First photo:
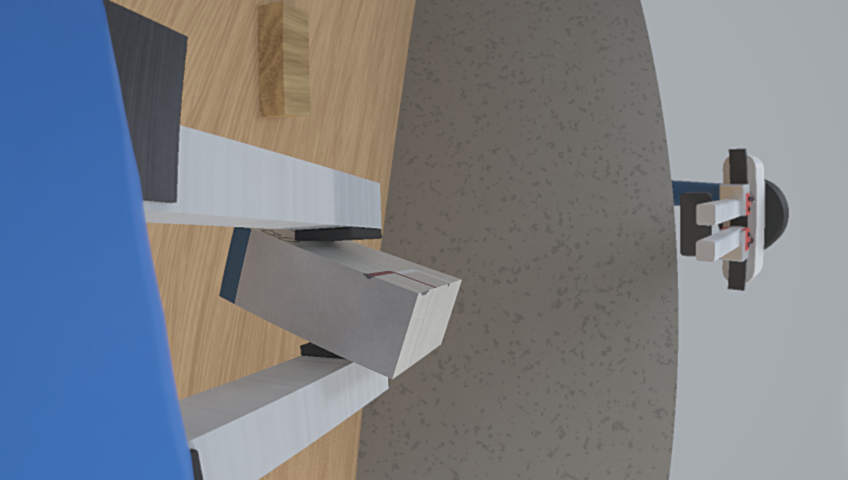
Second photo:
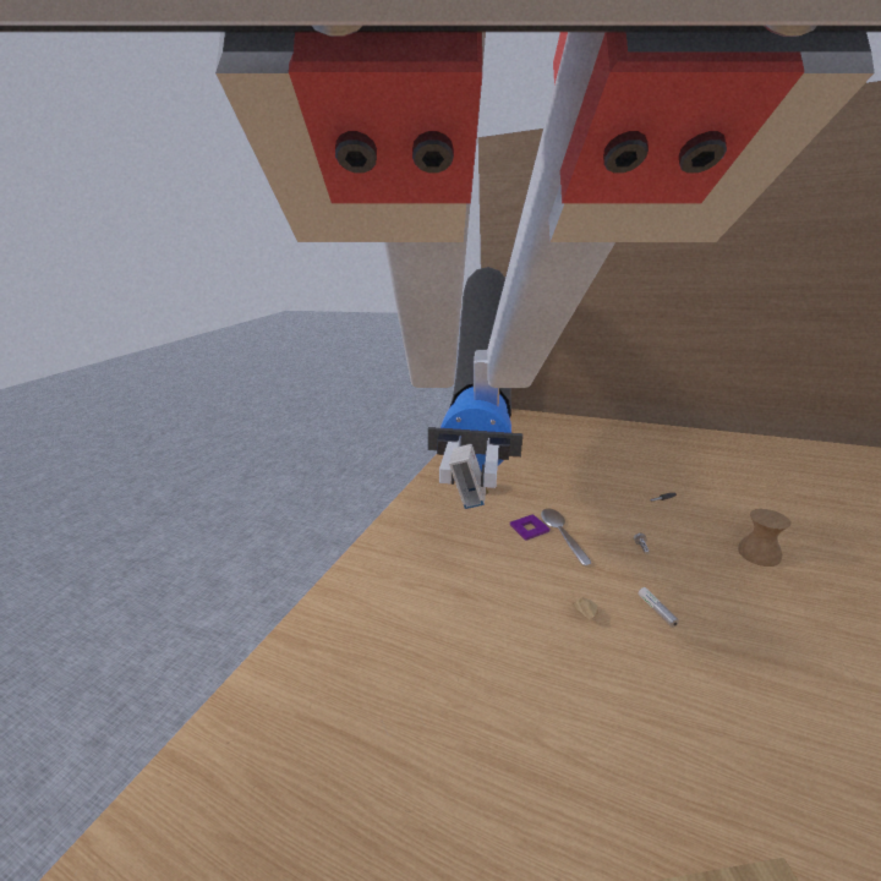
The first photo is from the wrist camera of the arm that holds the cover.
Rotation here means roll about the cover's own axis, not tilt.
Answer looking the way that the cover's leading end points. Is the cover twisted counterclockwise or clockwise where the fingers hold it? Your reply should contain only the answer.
Clockwise

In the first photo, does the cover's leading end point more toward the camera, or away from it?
Away

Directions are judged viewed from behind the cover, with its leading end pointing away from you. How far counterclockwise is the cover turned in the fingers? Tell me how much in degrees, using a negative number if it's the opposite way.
-20

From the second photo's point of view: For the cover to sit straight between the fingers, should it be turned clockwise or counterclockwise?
Clockwise
